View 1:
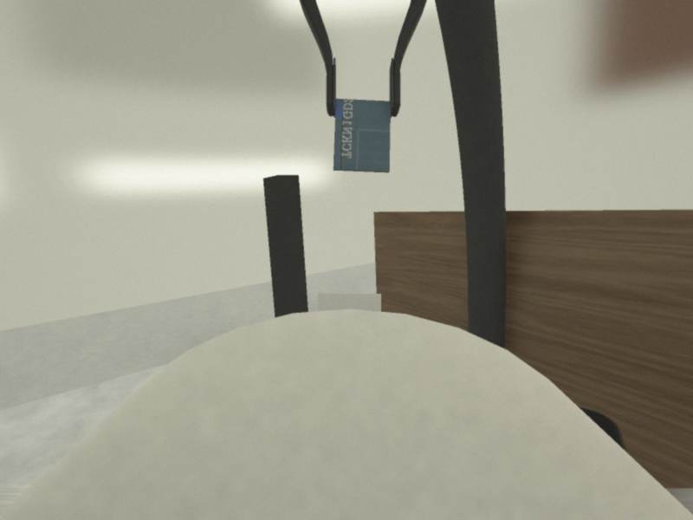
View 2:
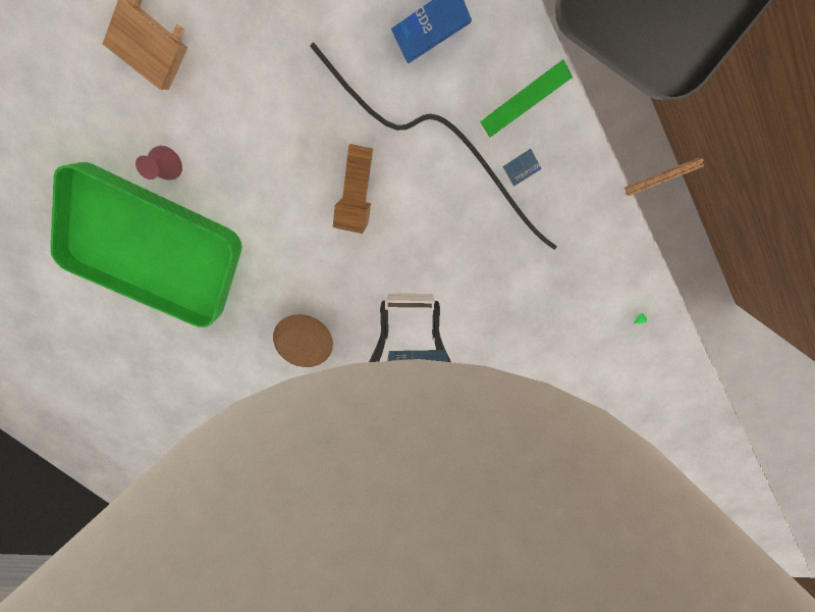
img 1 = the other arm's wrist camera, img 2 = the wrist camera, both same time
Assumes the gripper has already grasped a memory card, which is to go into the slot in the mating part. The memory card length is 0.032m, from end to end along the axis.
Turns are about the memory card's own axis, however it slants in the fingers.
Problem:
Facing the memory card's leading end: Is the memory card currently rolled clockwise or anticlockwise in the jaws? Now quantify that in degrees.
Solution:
2 degrees clockwise

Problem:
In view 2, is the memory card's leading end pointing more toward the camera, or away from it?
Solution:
Away
